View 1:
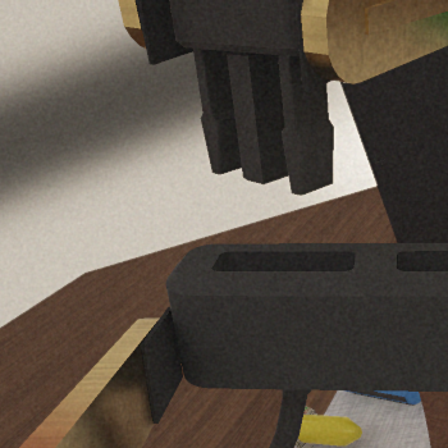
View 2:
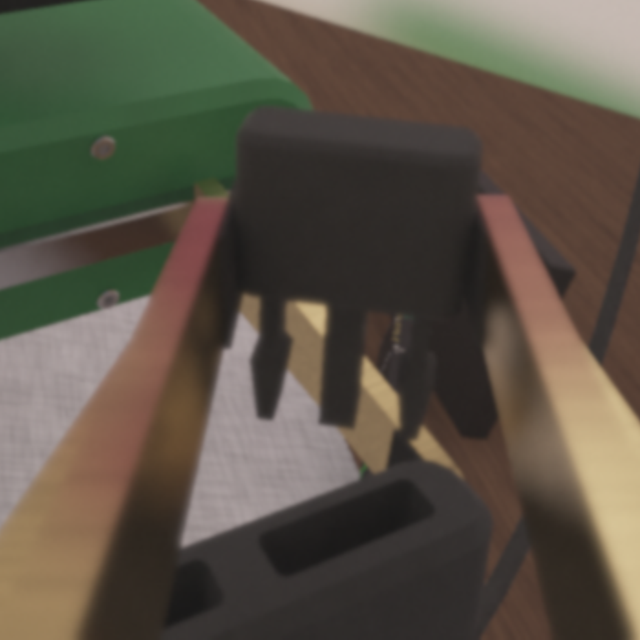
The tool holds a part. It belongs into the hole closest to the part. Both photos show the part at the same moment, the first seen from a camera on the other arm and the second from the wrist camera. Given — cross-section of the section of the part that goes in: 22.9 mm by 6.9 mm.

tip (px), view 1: (270, 177)
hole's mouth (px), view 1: (284, 261)
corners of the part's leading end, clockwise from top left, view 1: (210, 172), (244, 162), (334, 183), (301, 195)
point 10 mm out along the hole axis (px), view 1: (279, 205)
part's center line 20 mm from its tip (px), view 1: (254, 36)
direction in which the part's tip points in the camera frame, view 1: [0.05, 0.87, 0.49]
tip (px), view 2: (339, 412)
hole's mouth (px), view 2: (348, 524)
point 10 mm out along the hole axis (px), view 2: (352, 466)
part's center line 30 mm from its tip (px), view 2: (355, 206)
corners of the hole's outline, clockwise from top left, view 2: (253, 536), (407, 475), (440, 513), (280, 580)
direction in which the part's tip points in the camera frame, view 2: [-0.06, 0.89, 0.44]
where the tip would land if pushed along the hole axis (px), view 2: (335, 504)
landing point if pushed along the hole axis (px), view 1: (279, 271)
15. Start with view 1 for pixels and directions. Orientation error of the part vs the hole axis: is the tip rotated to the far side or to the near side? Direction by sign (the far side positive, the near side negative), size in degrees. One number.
-1.0
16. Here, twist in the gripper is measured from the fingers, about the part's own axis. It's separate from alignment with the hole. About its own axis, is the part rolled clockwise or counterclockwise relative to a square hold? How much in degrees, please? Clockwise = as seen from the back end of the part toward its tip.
clockwise, 7.5°
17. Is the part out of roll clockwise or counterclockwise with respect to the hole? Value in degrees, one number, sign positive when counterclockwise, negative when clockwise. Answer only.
-37.4
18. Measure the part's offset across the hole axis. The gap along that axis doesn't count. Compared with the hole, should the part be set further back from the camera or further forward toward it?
Further back
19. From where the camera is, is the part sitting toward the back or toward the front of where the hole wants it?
front
